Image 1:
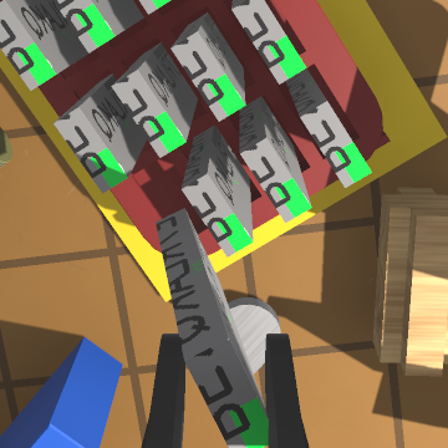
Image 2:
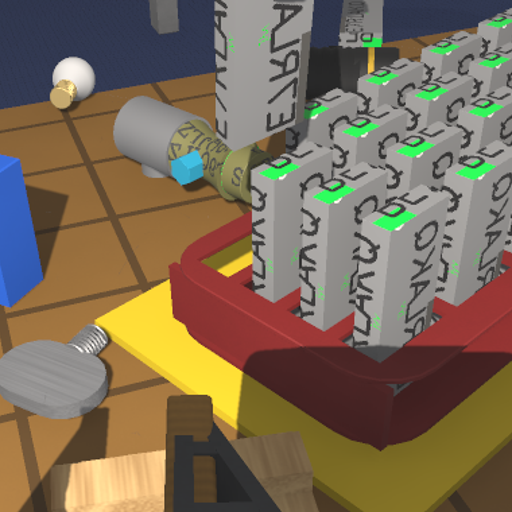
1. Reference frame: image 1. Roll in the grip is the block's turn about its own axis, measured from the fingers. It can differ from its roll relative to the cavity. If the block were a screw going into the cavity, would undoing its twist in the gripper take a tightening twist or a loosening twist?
It would take a tightening twist of 23 degrees.
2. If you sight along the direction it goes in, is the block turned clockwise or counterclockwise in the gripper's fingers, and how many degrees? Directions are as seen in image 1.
Counterclockwise, 23 degrees
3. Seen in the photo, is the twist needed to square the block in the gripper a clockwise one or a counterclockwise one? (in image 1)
It's a clockwise twist.
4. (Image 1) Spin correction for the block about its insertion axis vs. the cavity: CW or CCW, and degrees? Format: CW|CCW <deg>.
CCW 10
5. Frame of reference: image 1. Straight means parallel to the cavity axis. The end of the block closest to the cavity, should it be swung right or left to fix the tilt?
It should be swung right.
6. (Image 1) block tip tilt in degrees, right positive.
-12
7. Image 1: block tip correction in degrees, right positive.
12
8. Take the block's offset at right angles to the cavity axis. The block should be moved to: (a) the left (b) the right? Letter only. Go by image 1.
a
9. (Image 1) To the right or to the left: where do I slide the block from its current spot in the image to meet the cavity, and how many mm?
To the left, 7.9 mm
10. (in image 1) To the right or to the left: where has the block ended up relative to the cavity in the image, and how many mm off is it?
To the right, 7.9 mm
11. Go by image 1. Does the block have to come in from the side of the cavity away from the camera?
No
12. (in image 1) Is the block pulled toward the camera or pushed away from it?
pulled
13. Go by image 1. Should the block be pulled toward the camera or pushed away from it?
pushed
